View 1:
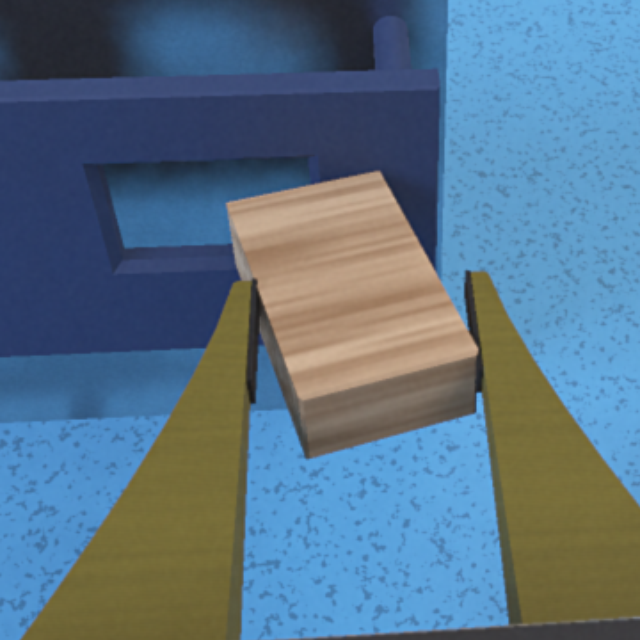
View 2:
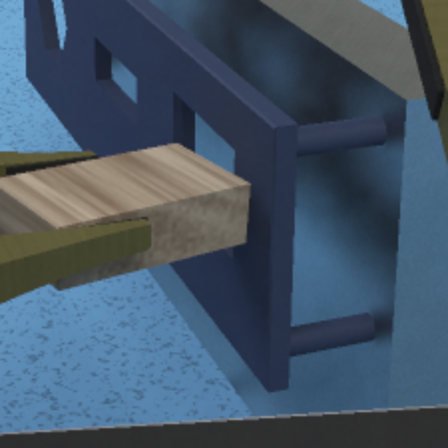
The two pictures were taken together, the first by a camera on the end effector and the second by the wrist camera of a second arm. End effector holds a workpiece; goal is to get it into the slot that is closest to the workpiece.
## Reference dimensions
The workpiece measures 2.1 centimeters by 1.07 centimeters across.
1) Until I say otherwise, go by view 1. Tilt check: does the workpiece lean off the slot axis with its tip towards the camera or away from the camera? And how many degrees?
6 deg away
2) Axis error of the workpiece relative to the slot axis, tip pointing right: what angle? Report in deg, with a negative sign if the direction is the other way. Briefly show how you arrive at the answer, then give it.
Tip at (306, 216)
30 mm back along its center line: (373, 364)
If it were straight, that would be at (304, 385)
The difference has a component of 66.1 px right
At about 8.47 px/mm, that's 66.1 / 8.47 = 7.8 mm
Its tail end leans asin(7.8 / 30) = 15° that way, so its tip points left
Answer: -15
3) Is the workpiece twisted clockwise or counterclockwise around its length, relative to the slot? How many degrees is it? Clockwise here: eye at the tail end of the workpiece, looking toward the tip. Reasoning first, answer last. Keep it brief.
Across its tip, its midline runs from (233, 232) to (376, 201)
Matched to the slot, that would run from (233, 232) to (376, 201)
So it's rolled about 0°
Answer: 0 deg
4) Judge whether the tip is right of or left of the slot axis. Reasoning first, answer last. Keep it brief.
Tip at (306, 216), slot at (211, 217)
Gap along the axis ≈ 3.2 mm
Pushed straight in, it lands at (306, 201)
Its miss has a component of 94.4 px right
Scale that way ≈ 7.31 px/mm
Offset = 94.4 / 7.31 = 12.9 mm
Answer: Right
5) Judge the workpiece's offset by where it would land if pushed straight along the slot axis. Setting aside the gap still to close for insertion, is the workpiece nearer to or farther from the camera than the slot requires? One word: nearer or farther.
nearer
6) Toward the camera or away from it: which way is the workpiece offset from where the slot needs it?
Toward
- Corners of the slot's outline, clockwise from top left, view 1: (95, 171), (307, 163), (316, 259), (121, 267)
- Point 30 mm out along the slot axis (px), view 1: (195, 382)
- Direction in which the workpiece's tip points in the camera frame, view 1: [-0.35, -0.65, 0.68]
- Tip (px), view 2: (212, 191)
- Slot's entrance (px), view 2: (201, 171)
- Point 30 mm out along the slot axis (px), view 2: (41, 194)
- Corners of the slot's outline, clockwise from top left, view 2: (175, 100), (231, 155), (229, 248), (175, 186)
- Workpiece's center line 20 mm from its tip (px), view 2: (115, 213)
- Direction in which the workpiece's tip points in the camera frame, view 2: [0.81, -0.12, 0.58]
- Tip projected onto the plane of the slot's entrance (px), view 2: (229, 188)
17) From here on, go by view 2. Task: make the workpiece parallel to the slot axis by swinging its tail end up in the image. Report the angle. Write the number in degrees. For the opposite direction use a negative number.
+3
